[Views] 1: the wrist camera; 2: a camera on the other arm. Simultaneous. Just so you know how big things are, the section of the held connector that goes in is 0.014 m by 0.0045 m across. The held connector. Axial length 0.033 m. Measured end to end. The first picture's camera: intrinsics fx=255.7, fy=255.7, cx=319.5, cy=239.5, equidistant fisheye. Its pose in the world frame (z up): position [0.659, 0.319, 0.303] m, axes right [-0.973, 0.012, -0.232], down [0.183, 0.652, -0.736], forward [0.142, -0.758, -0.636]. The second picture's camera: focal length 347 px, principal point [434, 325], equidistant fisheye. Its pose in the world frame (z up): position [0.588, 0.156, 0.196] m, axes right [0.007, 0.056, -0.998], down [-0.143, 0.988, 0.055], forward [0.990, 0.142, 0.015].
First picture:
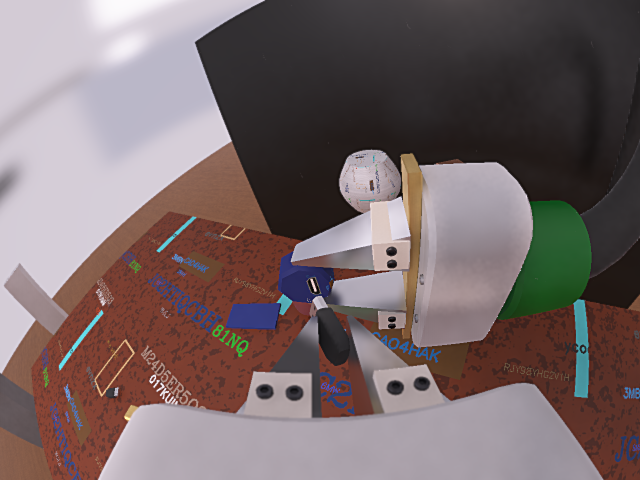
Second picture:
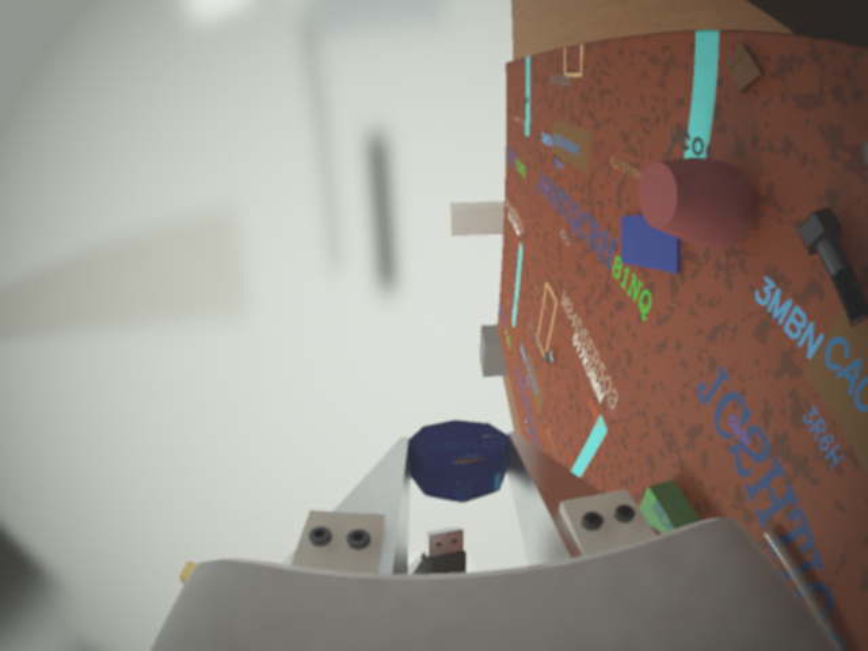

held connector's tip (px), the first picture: [314, 306]
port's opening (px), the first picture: [313, 286]
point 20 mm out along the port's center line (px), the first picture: [313, 315]
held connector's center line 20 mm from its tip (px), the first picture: [330, 335]
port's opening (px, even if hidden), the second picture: [459, 486]
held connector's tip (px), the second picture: [443, 530]
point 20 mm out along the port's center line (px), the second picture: [459, 529]
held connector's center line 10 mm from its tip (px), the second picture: [443, 554]
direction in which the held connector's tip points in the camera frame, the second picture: [-0.01, -0.97, 0.24]
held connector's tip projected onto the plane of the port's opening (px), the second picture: [442, 489]
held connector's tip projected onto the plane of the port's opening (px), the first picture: [314, 279]
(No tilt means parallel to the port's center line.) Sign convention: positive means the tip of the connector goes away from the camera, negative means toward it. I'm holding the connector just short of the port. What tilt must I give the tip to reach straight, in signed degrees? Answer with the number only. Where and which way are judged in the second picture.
-21
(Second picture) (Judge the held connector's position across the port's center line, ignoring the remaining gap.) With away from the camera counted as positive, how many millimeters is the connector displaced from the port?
-2.1 mm
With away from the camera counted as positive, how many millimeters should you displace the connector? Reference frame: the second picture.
2.1 mm
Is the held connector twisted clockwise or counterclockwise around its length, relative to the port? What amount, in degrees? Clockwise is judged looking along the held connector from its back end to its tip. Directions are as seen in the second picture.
25° clockwise
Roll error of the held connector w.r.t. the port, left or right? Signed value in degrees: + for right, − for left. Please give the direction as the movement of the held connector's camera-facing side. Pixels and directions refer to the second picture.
25
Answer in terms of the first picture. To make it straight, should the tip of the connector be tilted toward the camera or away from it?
The tip should be tilted 6° toward the camera.
